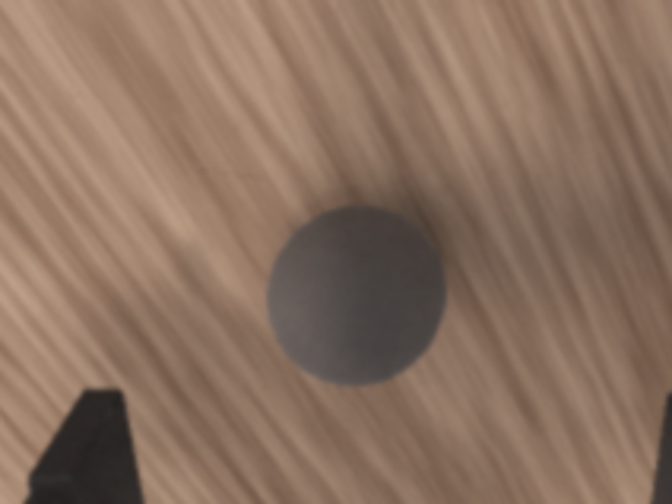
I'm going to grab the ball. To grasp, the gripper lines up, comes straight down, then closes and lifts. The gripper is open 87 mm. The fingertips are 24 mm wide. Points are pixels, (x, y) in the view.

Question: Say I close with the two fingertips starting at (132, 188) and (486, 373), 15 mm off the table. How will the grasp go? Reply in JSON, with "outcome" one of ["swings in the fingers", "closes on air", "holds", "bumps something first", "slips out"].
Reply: {"outcome": "holds"}
